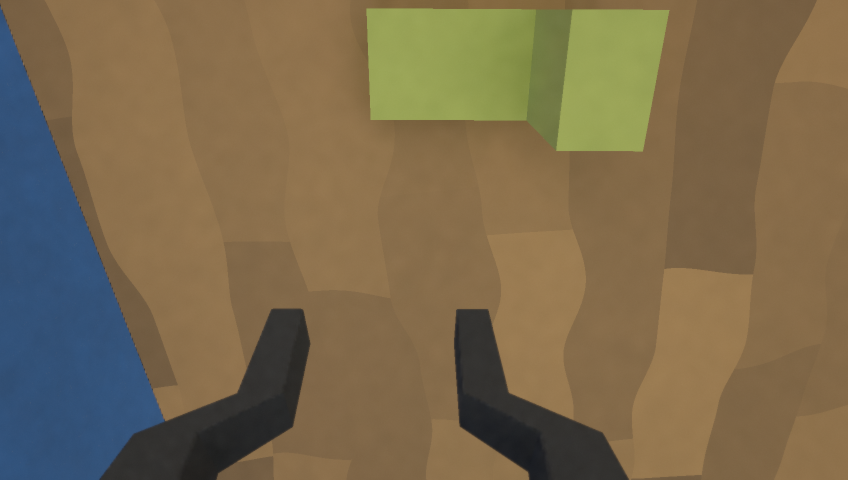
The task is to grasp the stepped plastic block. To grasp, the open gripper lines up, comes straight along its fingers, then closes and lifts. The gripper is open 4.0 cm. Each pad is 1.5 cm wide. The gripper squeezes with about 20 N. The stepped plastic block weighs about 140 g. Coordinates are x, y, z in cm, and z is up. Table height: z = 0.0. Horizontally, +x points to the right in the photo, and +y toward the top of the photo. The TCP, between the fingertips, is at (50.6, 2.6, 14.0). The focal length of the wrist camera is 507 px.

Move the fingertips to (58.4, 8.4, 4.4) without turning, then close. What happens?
It's held firmly, and lifts cleanly.

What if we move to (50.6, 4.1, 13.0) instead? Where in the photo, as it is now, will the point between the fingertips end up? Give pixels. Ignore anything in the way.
(381, 261)

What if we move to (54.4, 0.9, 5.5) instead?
(482, 249)
